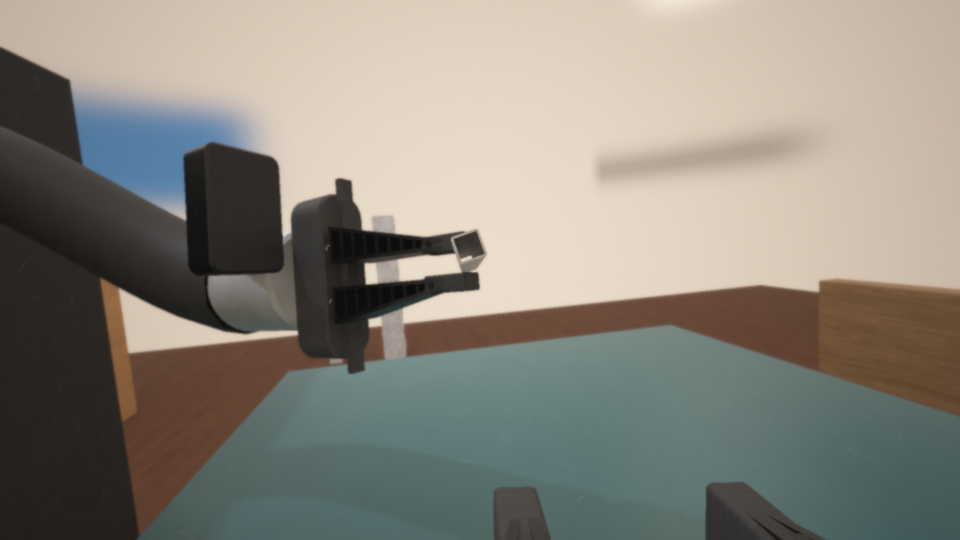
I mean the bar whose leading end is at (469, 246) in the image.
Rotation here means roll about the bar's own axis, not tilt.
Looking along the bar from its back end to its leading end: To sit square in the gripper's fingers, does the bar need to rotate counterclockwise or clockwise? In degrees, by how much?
counterclockwise, 15°
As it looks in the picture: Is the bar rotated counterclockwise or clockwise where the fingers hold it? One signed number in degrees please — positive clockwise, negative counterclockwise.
-15
